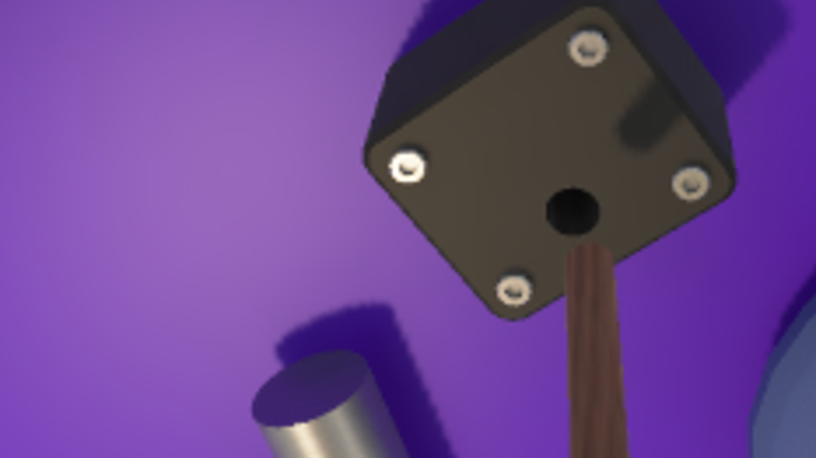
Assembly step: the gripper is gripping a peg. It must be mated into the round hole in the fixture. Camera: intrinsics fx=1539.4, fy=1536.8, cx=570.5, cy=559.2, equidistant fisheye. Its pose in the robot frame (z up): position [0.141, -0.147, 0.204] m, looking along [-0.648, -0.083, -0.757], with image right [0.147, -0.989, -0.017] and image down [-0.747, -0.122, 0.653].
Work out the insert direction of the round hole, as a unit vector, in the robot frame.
[0.00, 0.00, -1.00]
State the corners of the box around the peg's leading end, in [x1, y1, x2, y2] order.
[570, 245, 607, 277]
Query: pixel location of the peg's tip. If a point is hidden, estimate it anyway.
x=589, y=261
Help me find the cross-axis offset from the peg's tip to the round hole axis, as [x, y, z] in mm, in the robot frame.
[-2.8, 1.8, 0.0]
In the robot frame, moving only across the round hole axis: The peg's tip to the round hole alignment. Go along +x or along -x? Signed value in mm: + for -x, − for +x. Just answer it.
2.8
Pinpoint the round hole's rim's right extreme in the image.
x=600, y=212
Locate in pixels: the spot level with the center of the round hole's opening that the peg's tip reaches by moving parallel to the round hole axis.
x=590, y=195
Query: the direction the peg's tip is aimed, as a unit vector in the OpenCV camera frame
[-0.02, -0.64, 0.76]
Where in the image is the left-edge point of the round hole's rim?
x=545, y=211
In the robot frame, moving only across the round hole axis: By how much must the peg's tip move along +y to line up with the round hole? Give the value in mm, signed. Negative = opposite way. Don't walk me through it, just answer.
1.8
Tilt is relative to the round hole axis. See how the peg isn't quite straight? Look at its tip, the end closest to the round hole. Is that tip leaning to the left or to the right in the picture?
Left
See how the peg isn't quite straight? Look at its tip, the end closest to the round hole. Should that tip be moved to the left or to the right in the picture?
Right
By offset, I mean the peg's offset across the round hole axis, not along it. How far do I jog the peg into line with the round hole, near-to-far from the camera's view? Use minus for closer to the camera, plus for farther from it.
+2.6 mm
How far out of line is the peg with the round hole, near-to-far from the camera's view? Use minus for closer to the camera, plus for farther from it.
-2.6 mm
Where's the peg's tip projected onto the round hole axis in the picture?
x=570, y=279
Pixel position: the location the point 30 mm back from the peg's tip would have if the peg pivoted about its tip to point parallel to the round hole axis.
x=587, y=406
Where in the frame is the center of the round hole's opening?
x=572, y=212
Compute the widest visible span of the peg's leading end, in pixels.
37 px
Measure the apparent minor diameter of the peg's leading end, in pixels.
32 px
